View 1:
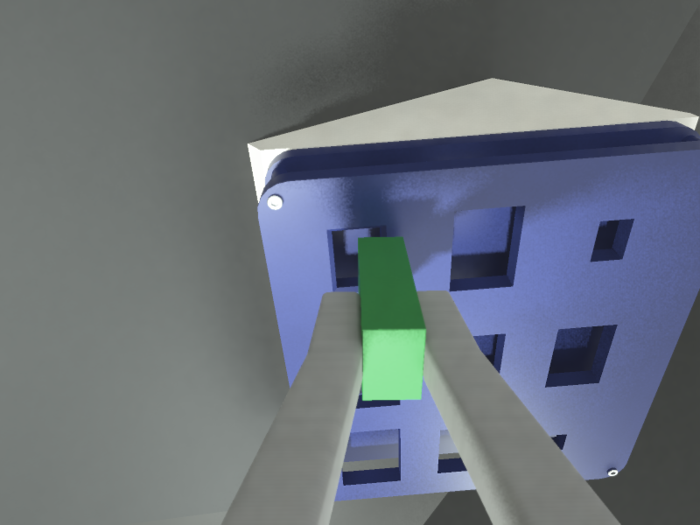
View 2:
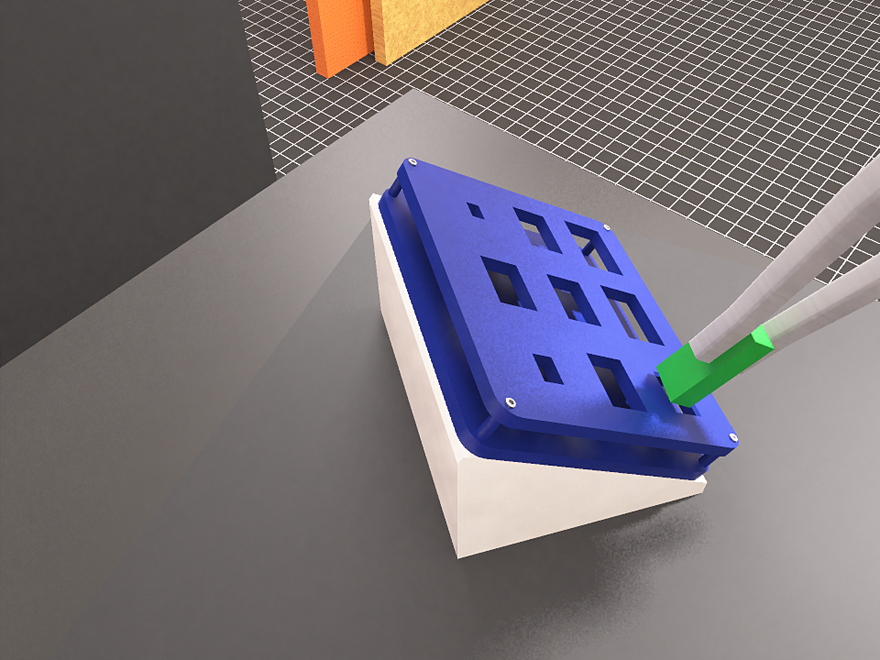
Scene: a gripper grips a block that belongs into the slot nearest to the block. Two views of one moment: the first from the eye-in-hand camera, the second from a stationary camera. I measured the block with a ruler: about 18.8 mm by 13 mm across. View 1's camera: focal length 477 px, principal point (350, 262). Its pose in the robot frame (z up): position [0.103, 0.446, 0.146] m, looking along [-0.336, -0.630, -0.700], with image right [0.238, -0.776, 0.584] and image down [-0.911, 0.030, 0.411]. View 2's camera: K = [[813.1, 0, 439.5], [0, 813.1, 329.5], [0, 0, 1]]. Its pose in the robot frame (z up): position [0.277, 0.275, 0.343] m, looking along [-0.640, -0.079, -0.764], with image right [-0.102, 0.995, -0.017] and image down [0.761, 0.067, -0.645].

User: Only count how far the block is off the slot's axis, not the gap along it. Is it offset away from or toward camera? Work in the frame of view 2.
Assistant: Toward
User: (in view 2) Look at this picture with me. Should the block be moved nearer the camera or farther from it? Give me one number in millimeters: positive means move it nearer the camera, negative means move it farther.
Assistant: -5.1 mm
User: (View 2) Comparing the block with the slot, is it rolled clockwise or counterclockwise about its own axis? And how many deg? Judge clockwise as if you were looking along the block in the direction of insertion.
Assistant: 2.9 deg clockwise
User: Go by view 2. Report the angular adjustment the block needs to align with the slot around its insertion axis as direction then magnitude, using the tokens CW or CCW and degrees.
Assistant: CCW 2.9
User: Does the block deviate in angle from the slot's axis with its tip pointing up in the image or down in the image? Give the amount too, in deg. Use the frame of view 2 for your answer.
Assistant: 6.2 deg up
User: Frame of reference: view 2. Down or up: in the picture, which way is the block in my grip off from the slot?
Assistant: up
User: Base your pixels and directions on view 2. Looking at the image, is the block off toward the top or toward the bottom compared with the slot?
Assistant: It's off toward the top of the image.
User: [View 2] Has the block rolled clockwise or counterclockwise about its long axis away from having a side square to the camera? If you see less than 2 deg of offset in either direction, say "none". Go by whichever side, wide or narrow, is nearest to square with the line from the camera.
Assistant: clockwise
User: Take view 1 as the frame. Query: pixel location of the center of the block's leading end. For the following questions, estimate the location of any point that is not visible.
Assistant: (379, 265)
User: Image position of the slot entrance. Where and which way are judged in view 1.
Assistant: (358, 261)
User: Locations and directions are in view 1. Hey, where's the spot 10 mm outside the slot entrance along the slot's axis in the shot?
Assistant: (360, 279)
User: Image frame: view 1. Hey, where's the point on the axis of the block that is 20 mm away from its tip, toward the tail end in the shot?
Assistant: (384, 301)
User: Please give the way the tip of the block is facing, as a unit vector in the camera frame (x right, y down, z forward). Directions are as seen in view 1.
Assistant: [0.00, -0.46, 0.89]
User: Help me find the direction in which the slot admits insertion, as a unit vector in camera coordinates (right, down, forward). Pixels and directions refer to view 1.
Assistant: [-0.05, -0.54, 0.84]
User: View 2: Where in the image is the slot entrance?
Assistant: (677, 393)
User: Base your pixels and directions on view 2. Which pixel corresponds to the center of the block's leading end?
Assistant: (672, 387)
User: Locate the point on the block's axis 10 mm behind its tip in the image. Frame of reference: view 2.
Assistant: (689, 374)
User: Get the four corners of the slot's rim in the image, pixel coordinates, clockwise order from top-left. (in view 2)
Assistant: (656, 373), (677, 378), (698, 414), (676, 410)
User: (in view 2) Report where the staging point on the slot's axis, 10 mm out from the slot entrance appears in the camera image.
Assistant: (692, 379)
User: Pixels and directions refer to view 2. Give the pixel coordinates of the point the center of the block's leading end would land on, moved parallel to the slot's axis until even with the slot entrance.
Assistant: (667, 391)
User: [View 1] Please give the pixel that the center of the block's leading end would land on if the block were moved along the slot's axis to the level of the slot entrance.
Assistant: (378, 260)
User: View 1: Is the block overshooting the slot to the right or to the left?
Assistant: right
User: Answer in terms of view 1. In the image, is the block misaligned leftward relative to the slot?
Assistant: No
